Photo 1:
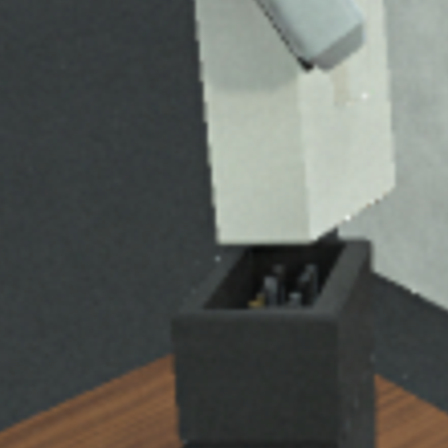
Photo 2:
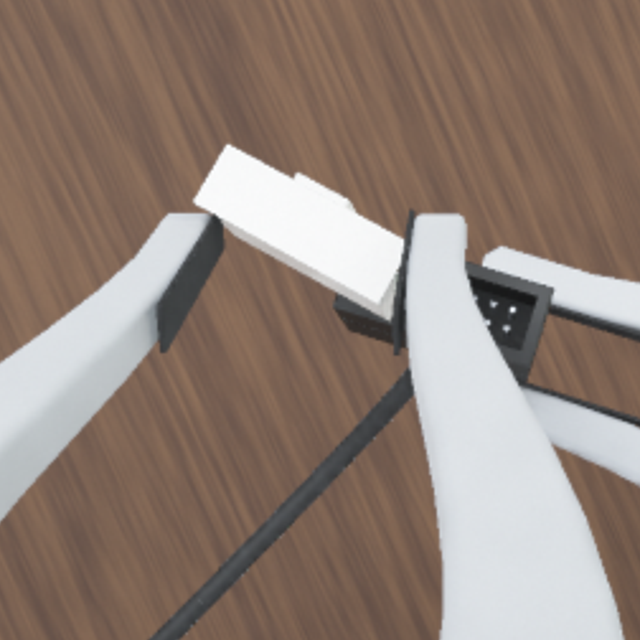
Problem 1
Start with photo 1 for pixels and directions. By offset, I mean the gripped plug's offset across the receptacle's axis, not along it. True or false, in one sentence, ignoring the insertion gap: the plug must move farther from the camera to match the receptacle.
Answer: False, it must not move farther from the camera.
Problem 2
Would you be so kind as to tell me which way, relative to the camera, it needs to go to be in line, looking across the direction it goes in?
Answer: Toward the camera
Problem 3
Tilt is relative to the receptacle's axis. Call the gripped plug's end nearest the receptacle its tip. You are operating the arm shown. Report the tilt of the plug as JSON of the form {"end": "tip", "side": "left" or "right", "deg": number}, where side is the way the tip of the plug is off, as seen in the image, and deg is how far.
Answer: {"end": "tip", "side": "right", "deg": 2.4}
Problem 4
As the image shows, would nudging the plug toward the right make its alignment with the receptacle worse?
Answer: Yes
